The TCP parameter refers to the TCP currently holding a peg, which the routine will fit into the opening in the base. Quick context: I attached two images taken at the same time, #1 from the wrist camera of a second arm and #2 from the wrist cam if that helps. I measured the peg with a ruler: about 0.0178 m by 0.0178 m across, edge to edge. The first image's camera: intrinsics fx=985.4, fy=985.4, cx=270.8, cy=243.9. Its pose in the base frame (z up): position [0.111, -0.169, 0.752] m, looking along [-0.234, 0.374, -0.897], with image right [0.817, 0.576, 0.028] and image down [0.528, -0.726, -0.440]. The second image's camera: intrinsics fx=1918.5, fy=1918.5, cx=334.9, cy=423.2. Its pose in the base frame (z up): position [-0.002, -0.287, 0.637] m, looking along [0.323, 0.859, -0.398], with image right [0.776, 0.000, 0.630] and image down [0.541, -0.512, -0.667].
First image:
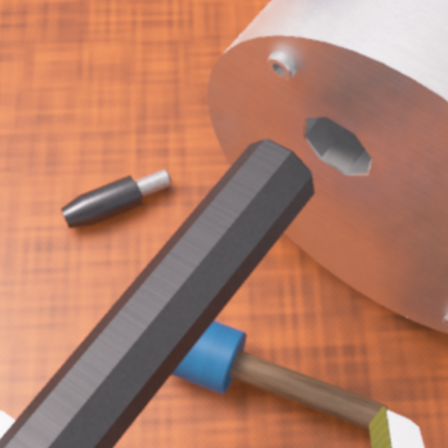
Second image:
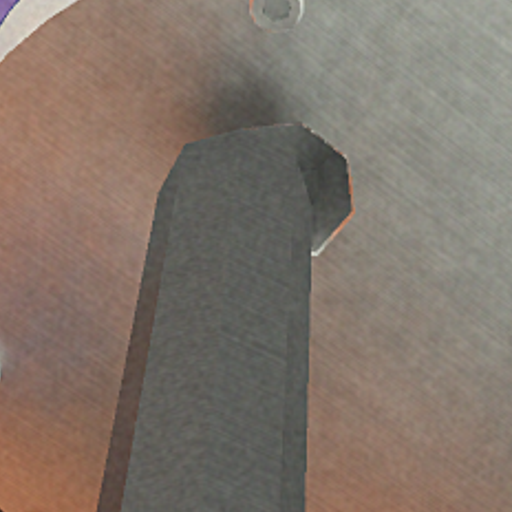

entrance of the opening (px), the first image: [336, 147]
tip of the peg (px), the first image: [284, 165]
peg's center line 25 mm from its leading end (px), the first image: [221, 242]
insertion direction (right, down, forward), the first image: [0.58, -0.73, 0.37]
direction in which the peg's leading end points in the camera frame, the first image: [0.58, -0.73, 0.37]
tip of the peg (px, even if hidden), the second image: [235, 197]
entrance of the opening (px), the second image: [280, 193]
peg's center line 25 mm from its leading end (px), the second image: [226, 287]
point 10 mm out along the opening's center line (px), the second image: [278, 225]
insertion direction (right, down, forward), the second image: [0.00, -0.51, 0.86]
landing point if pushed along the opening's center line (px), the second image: [239, 160]
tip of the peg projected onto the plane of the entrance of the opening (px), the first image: [312, 131]
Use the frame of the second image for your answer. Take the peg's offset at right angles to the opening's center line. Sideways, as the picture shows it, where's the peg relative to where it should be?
Too far left
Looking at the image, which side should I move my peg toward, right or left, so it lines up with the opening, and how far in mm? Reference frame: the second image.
Right, 5.6 mm
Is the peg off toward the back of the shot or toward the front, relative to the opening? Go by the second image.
Toward the front
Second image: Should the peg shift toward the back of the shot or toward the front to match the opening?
Toward the back
